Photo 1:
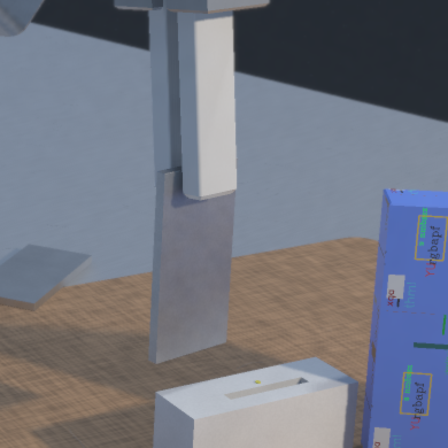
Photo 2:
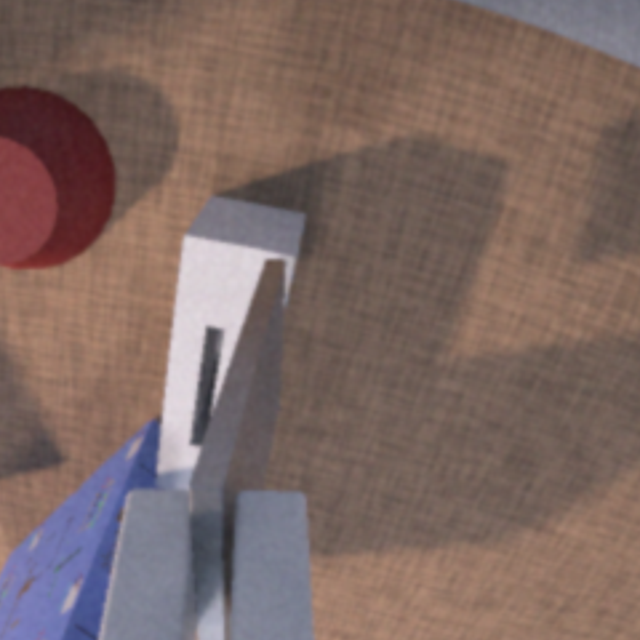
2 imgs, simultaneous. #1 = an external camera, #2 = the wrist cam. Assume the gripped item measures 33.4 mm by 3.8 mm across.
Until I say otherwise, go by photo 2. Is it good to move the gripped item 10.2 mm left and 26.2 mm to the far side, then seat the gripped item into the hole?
No. Roll the gripped item 9° clockwise, as seen from its back end. Then make that move, and slide it straight in.
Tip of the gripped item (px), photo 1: (187, 351)
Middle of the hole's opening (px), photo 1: (266, 388)
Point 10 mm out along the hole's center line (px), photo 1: (268, 362)
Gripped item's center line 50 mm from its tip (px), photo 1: (195, 216)
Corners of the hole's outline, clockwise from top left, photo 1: (223, 394), (301, 377), (309, 381), (230, 399)
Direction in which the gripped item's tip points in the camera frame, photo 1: [0.00, 0.96, 0.28]
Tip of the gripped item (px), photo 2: (273, 335)
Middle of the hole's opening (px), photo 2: (206, 390)
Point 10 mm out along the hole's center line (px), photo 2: (197, 413)
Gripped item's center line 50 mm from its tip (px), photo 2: (232, 495)
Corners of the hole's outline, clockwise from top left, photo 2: (206, 325), (225, 329), (206, 448), (189, 444)
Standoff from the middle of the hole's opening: 13.3 mm
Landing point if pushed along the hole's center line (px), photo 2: (280, 307)
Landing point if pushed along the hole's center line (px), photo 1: (186, 386)
